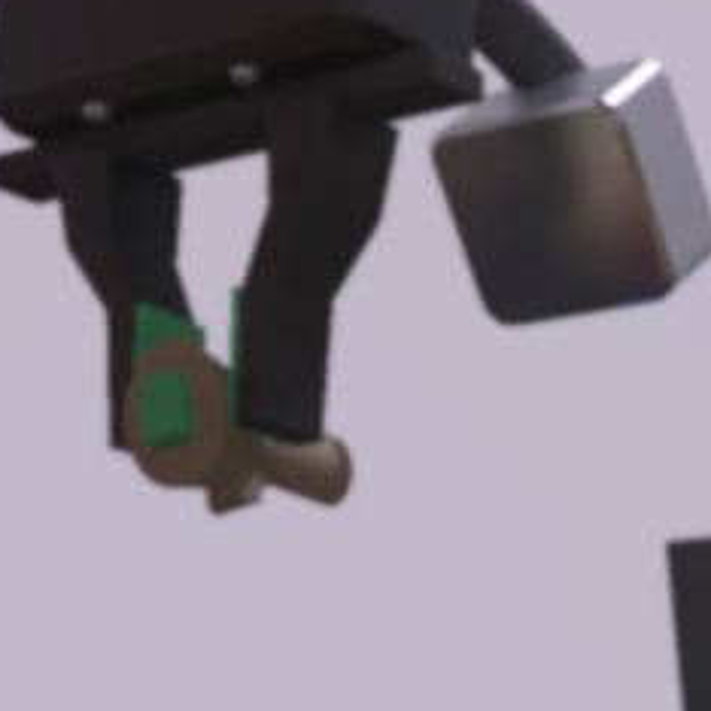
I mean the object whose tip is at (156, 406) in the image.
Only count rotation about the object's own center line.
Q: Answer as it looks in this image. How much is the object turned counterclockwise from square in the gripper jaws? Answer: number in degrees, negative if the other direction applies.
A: 10
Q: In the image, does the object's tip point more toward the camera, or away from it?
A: Toward
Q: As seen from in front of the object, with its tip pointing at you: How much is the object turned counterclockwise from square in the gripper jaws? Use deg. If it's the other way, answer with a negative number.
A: 10
